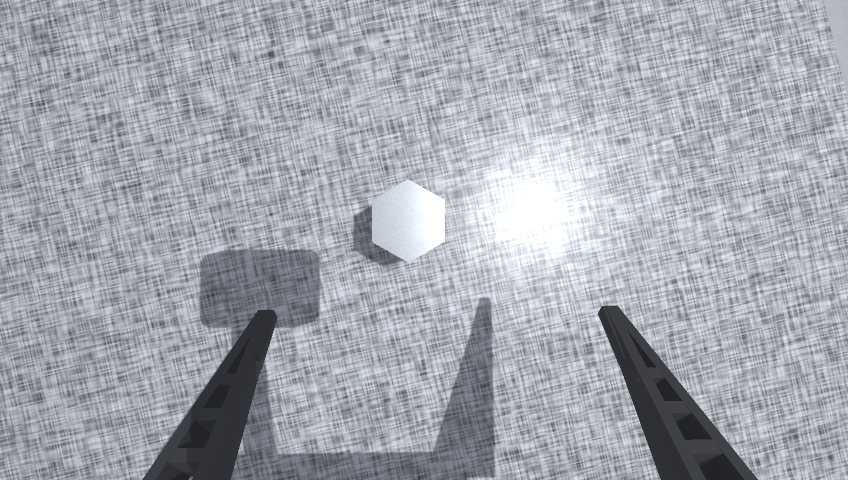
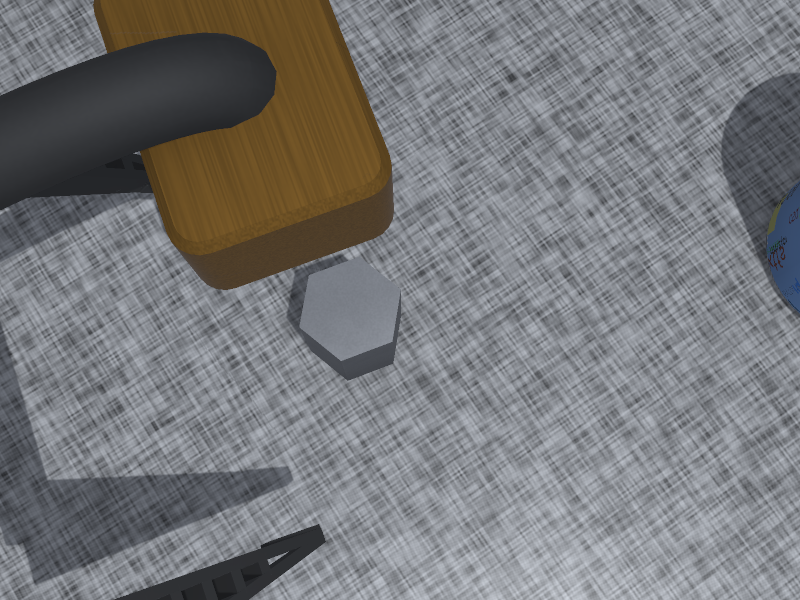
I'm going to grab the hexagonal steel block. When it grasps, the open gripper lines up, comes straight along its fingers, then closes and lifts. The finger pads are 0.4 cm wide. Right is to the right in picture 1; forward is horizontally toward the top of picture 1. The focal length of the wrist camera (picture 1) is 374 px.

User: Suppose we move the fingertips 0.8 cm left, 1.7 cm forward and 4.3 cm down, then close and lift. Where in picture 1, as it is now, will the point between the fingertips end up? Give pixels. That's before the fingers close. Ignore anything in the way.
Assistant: (416, 254)

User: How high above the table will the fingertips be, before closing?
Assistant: 3.8 cm

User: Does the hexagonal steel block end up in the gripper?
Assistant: No.
